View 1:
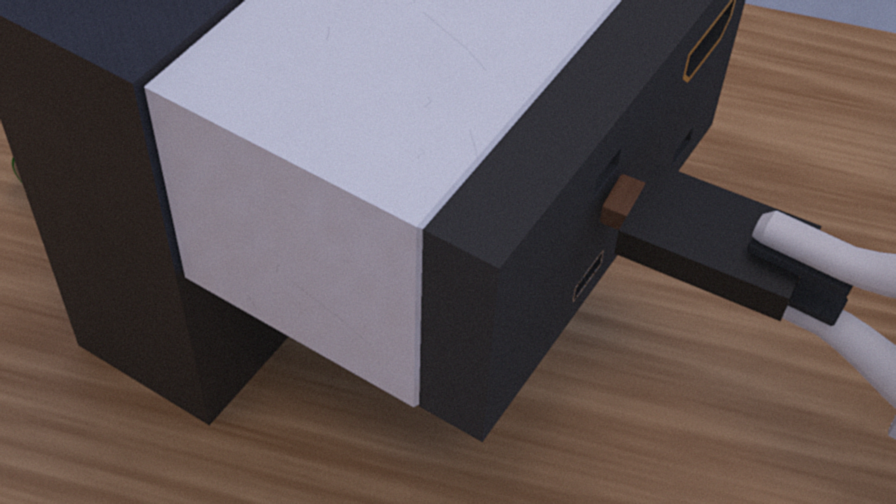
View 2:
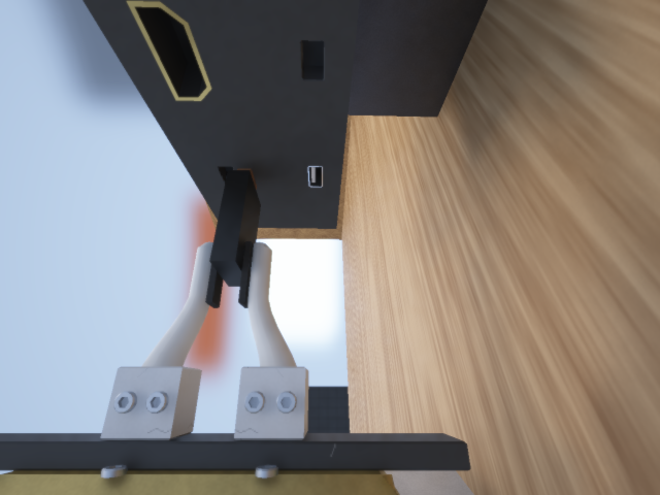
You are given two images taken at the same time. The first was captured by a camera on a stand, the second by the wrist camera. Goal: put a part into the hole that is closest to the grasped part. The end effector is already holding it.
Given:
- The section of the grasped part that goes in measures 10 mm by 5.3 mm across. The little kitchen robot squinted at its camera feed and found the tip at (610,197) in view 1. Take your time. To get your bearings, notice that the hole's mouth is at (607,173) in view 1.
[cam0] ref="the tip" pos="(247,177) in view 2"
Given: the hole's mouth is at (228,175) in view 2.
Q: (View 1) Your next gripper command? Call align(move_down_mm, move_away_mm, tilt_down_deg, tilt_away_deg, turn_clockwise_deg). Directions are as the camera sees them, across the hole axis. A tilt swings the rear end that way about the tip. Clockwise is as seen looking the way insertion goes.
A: align(-4.2, -6.2, 4, -3, 2)
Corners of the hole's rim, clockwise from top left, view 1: (621,147), (617,166), (593,198), (596,179)
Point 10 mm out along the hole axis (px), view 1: (652,194)
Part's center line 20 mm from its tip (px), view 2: (240,221)
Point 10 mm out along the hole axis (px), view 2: (225,198)
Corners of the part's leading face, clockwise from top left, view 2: (237,168), (251,168), (256,185), (243,185)
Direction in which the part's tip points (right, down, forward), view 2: [0.00, -0.88, 0.47]
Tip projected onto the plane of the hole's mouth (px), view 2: (247,174)
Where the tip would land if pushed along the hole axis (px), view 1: (604,195)
